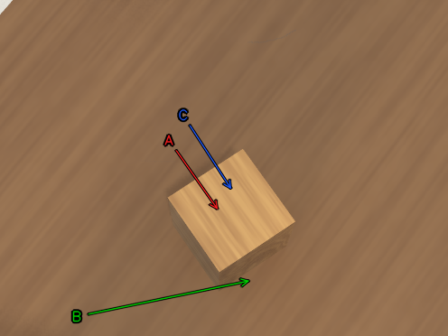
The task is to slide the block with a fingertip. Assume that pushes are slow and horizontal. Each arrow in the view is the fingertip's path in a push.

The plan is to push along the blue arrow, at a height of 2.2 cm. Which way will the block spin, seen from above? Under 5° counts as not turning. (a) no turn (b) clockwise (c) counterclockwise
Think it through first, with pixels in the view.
The push goes from (189, 125) to (230, 188).
In the view, it goes mostly down.
The center of mass is at (230, 223).
The push's line passes right of the center of mass.
Pushing down, right of the center of mass, turns it clockwise.
Answer: b
